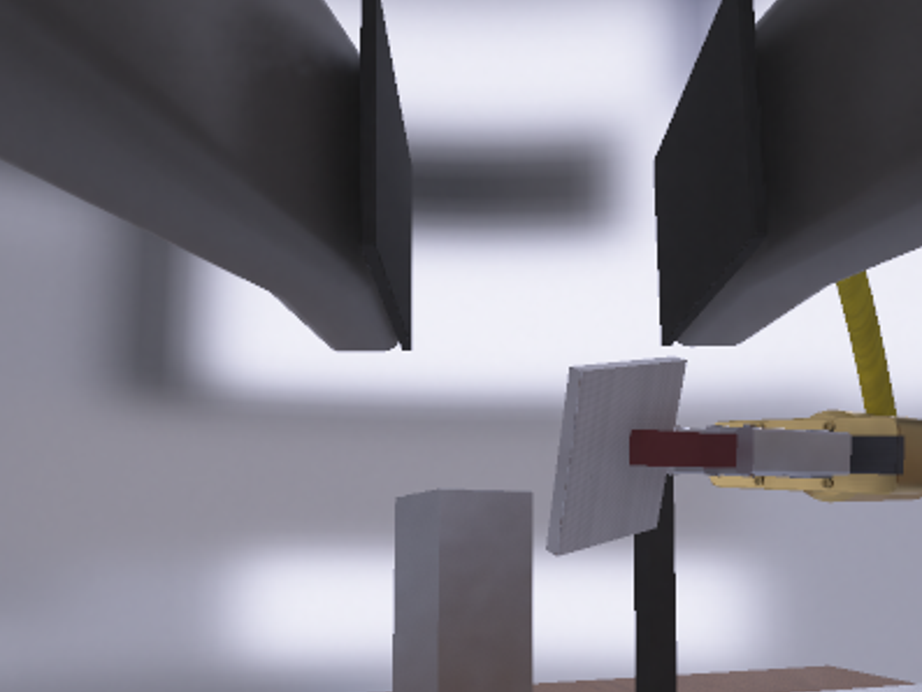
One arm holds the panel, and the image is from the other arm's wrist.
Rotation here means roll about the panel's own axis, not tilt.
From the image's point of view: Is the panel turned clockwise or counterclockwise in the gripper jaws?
clockwise
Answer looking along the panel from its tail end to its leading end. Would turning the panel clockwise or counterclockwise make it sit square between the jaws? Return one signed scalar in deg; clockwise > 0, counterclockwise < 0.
19
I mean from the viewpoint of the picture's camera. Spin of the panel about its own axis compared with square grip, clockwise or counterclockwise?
clockwise
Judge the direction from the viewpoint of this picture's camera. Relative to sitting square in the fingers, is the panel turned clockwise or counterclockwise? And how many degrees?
clockwise, 19°
